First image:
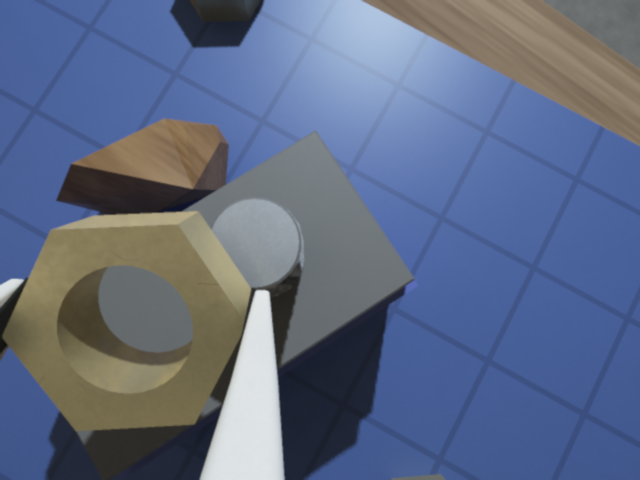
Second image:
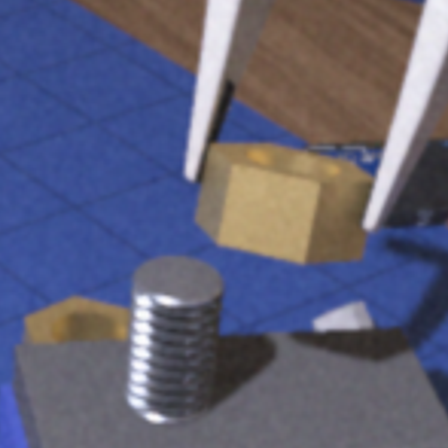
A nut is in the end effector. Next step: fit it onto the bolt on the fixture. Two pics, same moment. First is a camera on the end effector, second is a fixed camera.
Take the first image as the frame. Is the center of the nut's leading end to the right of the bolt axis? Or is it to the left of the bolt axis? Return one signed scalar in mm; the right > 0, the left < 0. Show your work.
Leading end at [154, 299], bolt at [254, 242]
Gap along the axis ≈ 9.3 mm
Pushed straight on, it lands at [166, 301]
Its miss has a component of 86.2 px to the left
Scale that way ≈ 4.18 px/mm
Offset = 86.2 / 4.18 = 20.6 mm
Final answer: -20.6

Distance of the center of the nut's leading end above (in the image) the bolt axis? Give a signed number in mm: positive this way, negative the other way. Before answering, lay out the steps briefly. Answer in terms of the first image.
Leading end at [154, 299], bolt at [254, 242]
Gap along the axis ≈ 9.3 mm
Pushed straight on, it lands at [166, 301]
Its miss has a component of 58.6 px toward the bottom of the picture
Scale that way ≈ 4.15 px/mm
Offset = 58.6 / 4.15 = 14.1 mm
Final answer: -14.1

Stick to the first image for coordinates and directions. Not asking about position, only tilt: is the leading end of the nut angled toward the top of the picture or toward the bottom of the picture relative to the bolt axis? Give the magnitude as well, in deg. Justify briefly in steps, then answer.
Leading end at [154, 299]
20 mm back along its center line: [126, 330]
If it were straight, that would be at [123, 295]
The difference has a component of 34.3 px toward the bottom of the picture
At about 5.5 px/mm, that's 34.3 / 5.5 = 6.2 mm
Its top leans asin(6.2 / 20) = 18° that way, so its leading end points toward the top of the picture
Final answer: 18° up
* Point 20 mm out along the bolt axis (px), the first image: [244, 229]
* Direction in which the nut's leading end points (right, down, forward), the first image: [-0.04, -0.17, 0.98]
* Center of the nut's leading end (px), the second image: [277, 241]
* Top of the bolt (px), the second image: [179, 278]
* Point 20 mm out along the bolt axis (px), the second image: [186, 209]
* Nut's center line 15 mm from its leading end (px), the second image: [288, 183]
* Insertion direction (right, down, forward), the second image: [-0.07, 0.77, 0.64]
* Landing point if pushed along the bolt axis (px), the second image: [273, 272]

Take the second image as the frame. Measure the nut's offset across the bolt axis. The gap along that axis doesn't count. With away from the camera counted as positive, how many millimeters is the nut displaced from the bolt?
8.0 mm

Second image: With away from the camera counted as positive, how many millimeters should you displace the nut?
-8.0 mm
